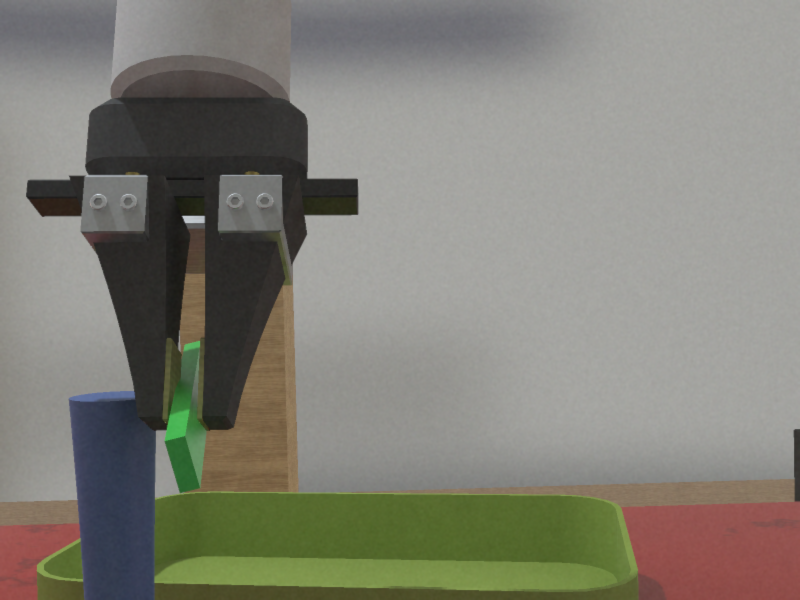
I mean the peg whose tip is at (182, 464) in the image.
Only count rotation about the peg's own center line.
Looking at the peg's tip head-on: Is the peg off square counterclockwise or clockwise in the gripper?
Counterclockwise
